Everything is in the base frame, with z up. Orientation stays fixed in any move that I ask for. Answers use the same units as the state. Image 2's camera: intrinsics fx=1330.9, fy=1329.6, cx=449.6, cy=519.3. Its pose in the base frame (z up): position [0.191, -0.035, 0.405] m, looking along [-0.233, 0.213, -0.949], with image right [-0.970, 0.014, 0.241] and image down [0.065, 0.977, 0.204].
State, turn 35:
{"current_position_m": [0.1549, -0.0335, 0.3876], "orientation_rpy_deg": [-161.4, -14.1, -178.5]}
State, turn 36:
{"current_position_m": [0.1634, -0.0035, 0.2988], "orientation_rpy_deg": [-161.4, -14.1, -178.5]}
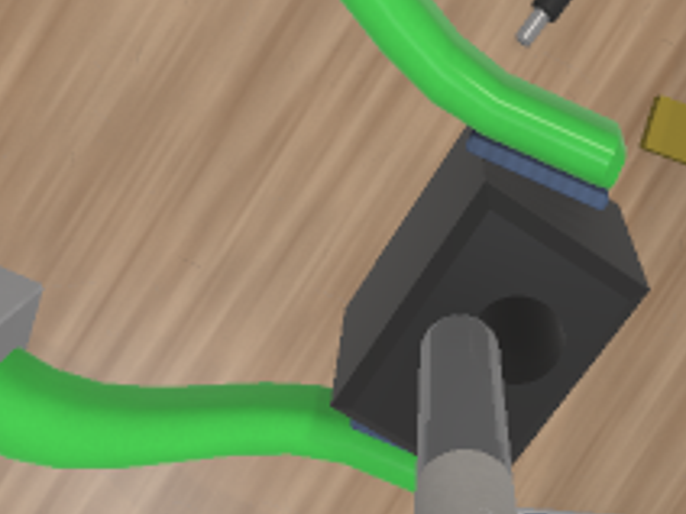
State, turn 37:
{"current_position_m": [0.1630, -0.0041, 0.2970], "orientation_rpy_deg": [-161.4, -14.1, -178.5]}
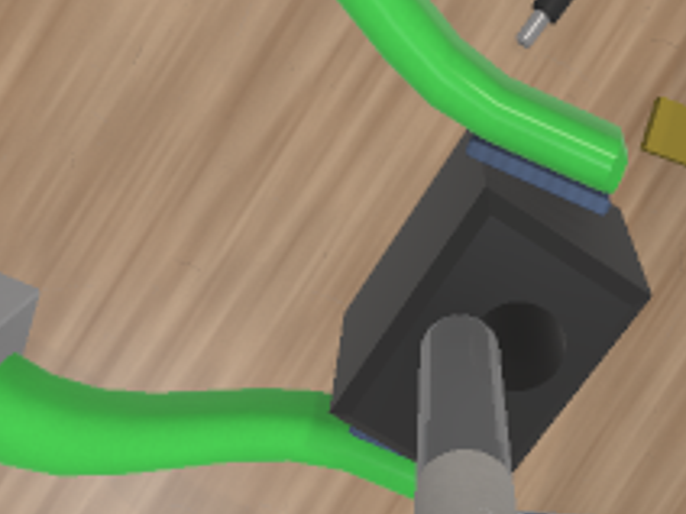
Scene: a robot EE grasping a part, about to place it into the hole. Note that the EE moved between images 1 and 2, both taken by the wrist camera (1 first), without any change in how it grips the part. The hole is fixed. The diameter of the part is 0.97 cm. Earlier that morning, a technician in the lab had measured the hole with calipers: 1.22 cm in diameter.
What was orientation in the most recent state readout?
[-161.4, -14.1, -178.5]
